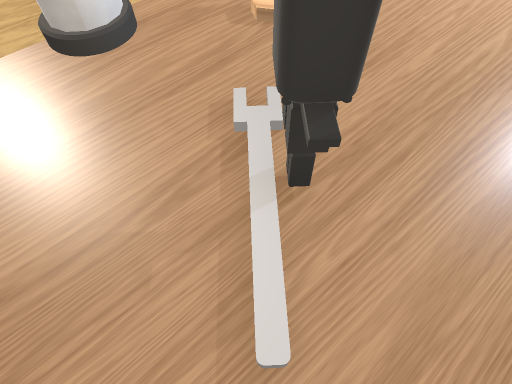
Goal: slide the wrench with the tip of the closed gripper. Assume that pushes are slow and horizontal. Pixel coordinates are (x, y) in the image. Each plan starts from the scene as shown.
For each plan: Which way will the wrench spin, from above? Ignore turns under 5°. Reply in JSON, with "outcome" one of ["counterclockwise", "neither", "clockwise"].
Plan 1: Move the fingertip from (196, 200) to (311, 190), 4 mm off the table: {"outcome": "counterclockwise"}
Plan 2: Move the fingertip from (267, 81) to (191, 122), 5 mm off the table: {"outcome": "counterclockwise"}
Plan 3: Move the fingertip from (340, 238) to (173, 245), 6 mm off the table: {"outcome": "clockwise"}
